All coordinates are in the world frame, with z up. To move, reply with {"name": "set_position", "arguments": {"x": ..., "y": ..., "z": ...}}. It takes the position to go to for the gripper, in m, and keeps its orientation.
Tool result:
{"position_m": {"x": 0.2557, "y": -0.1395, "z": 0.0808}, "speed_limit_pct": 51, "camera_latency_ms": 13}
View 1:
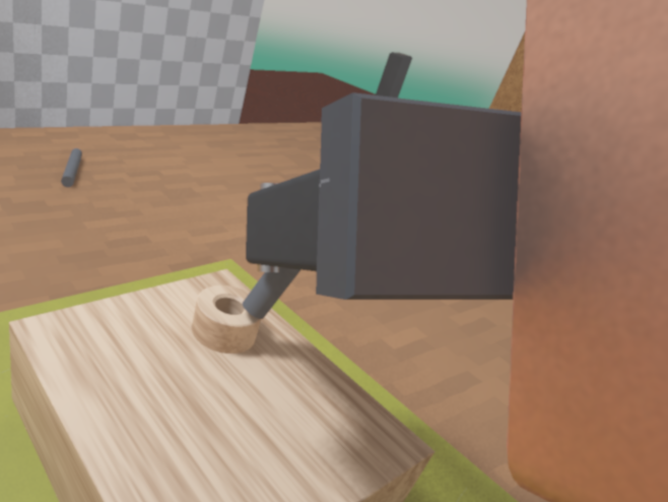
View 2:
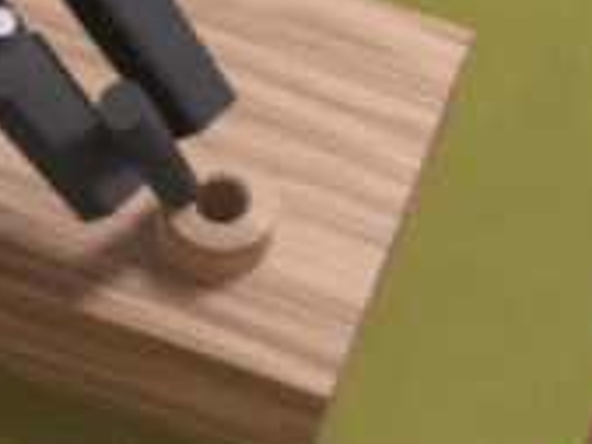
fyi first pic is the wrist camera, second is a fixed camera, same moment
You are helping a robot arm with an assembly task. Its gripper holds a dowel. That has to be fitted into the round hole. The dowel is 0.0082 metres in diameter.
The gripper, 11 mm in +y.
{"name": "set_position", "arguments": {"x": 0.2557, "y": -0.1285, "z": 0.0808}}

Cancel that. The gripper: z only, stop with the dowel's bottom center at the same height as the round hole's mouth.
{"name": "set_position", "arguments": {"x": 0.2557, "y": -0.1395, "z": 0.0783}}
